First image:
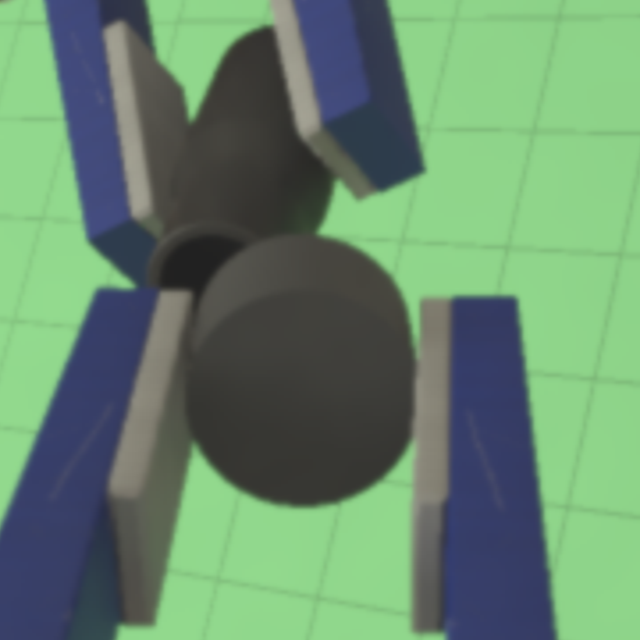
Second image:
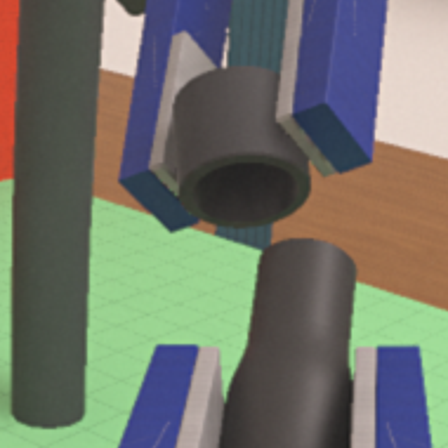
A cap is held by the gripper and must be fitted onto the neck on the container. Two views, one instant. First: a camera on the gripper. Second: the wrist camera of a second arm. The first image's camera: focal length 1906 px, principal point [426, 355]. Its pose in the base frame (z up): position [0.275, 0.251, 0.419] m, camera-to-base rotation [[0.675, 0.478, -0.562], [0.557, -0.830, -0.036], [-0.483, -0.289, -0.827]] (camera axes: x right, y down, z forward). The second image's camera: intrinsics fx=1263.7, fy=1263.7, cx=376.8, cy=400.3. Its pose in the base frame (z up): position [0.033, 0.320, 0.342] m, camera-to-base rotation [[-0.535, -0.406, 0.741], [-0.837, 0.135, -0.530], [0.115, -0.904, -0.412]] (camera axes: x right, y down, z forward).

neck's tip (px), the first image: [216, 286]
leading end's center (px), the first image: [303, 336]
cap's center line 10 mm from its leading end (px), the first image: [303, 381]
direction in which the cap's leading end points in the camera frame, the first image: [-0.06, -0.36, 0.93]
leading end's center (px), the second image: [245, 193]
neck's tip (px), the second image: [307, 266]
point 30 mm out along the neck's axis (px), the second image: [328, 88]
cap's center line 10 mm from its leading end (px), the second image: [239, 131]
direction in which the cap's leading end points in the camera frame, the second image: [0.12, 0.91, -0.41]
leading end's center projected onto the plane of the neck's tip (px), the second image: [233, 271]
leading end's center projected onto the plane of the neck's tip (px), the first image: [322, 263]
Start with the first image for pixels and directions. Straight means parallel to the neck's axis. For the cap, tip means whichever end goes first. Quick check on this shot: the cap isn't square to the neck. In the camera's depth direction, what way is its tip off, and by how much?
Away from the camera, 11.3°
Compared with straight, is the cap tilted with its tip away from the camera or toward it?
It's tilted with its tip away from the camera.
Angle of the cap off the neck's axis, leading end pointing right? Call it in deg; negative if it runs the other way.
-4.4
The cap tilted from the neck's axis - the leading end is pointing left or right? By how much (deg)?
left, 4.4°
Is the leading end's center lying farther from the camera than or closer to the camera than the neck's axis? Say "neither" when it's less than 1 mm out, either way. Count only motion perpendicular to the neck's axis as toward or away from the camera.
closer
